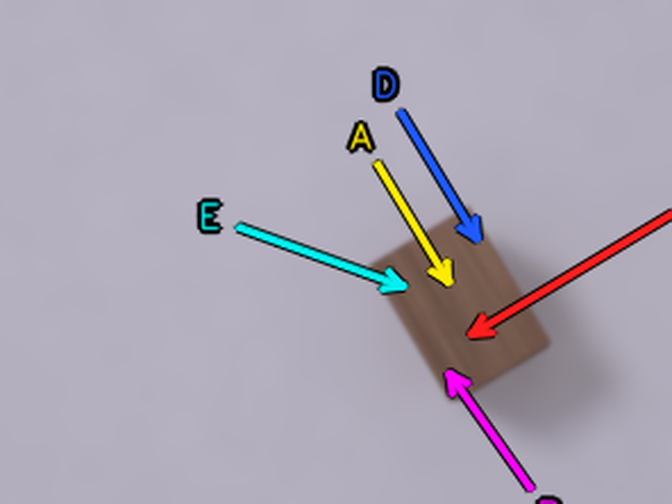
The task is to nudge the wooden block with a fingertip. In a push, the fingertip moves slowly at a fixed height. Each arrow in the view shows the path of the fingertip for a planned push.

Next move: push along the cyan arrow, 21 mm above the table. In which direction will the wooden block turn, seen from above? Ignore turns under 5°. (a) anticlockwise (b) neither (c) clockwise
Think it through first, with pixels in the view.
The push goes from [239, 227] to [402, 286].
In the view, it goes mostly right.
The center of mass is at [464, 309]. Projected to the push's height, it's at [461, 306].
The push's line passes through the center of mass.
Pushing right, through the center of mass, slides it with almost no turn.
Answer: b
